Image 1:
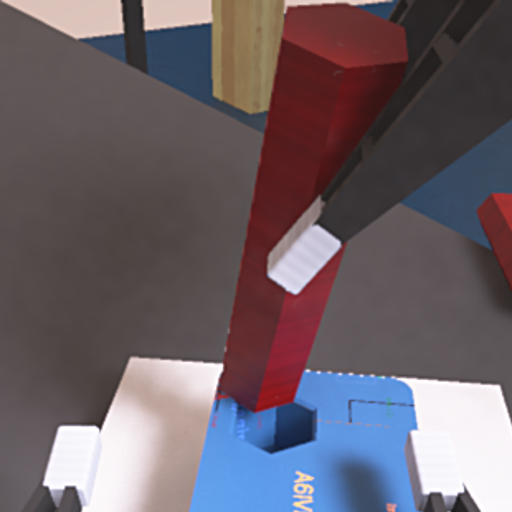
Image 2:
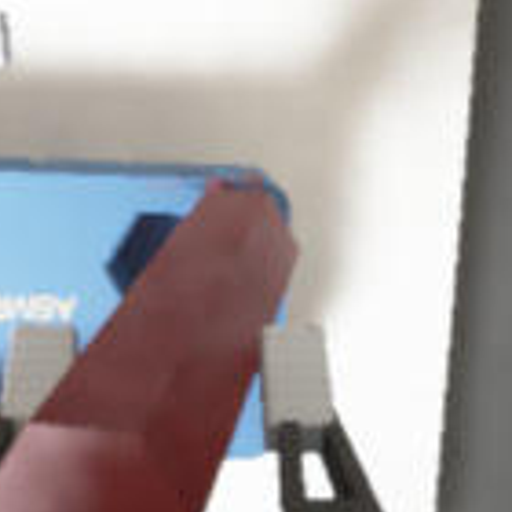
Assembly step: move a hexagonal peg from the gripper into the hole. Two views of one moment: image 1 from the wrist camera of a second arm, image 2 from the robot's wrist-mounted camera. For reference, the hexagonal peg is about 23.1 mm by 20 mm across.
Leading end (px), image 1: [258, 378]
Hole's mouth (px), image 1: [274, 419]
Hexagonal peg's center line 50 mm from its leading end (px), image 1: [294, 233]
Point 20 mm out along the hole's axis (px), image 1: [277, 357]
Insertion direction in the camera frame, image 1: [-0.01, 0.78, 0.63]
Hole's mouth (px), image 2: [170, 268]
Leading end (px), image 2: [236, 245]
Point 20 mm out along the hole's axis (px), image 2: [170, 290]
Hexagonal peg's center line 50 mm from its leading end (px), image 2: [176, 355]
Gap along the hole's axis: 3.8 mm
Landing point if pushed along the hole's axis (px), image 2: [235, 242]
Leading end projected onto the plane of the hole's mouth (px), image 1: [257, 389]
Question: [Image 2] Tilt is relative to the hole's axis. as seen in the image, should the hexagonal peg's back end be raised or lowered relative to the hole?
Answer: it should be raised.
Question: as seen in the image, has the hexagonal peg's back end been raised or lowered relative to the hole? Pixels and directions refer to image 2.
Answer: it's been lowered.
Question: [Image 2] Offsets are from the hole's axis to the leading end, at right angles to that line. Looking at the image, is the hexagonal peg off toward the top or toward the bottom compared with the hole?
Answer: It's off toward the top of the image.
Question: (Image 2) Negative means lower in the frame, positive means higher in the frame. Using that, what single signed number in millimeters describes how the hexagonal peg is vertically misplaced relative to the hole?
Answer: +4.9 mm
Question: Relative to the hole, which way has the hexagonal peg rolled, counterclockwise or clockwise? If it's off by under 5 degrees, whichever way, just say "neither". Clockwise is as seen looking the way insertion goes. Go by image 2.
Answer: neither
